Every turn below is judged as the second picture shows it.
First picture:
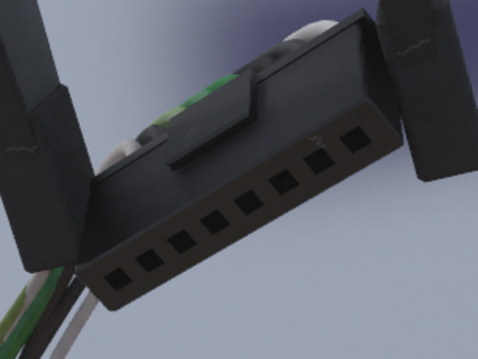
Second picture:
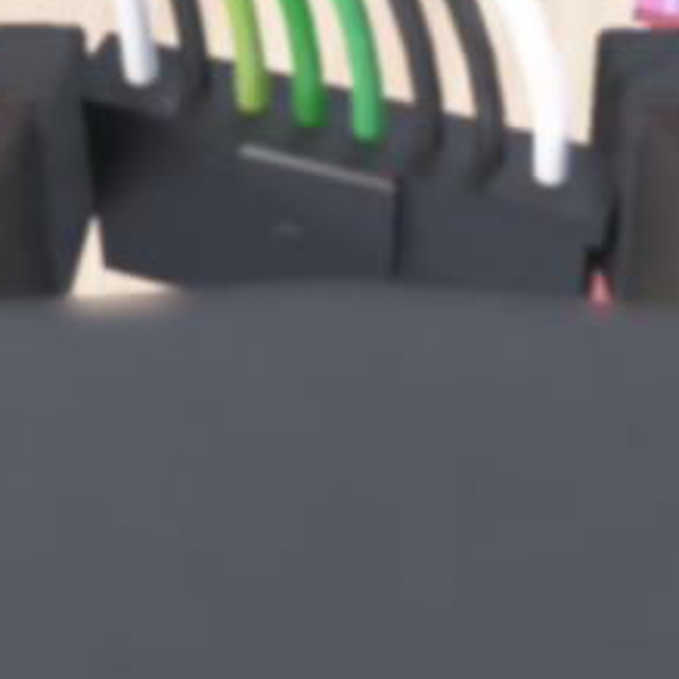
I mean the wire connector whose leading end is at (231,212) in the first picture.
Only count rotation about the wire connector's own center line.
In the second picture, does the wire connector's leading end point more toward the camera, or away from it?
Away

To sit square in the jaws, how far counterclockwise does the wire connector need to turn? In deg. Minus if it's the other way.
19

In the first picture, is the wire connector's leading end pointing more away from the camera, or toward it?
Toward
